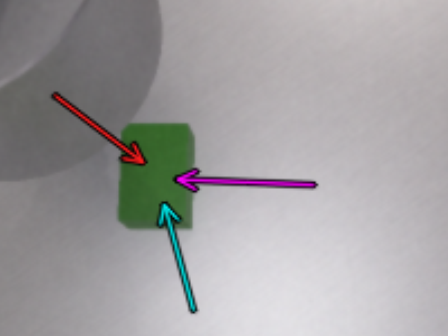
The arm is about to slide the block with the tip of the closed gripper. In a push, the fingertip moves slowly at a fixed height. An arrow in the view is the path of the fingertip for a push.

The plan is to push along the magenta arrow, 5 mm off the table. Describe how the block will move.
It slides along with almost no turn.

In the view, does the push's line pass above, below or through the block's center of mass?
Through it
